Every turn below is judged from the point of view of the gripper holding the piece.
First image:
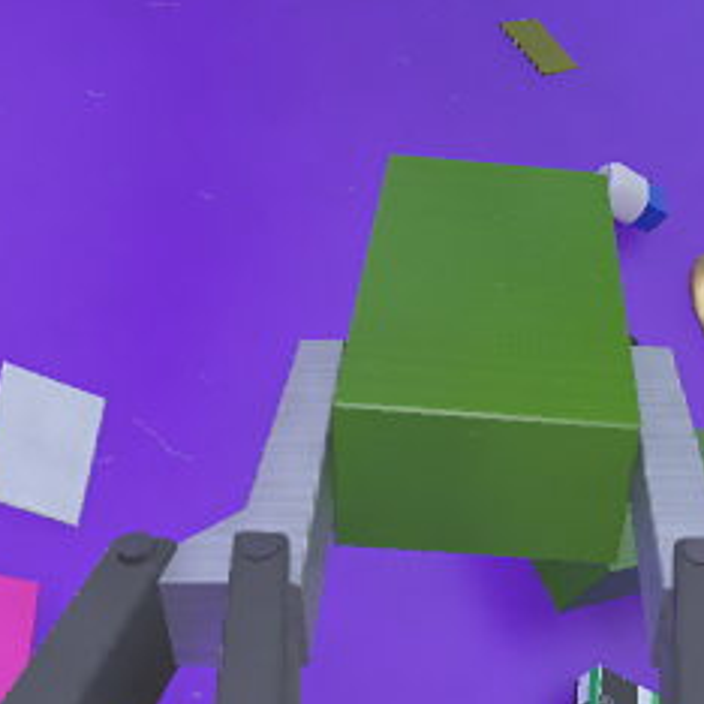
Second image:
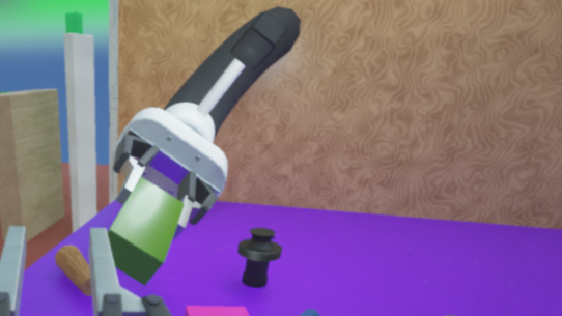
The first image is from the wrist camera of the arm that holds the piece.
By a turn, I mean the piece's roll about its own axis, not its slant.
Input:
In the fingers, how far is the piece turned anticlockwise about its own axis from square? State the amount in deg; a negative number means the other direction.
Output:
-3
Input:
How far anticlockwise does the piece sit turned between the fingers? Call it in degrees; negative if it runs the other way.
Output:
-3
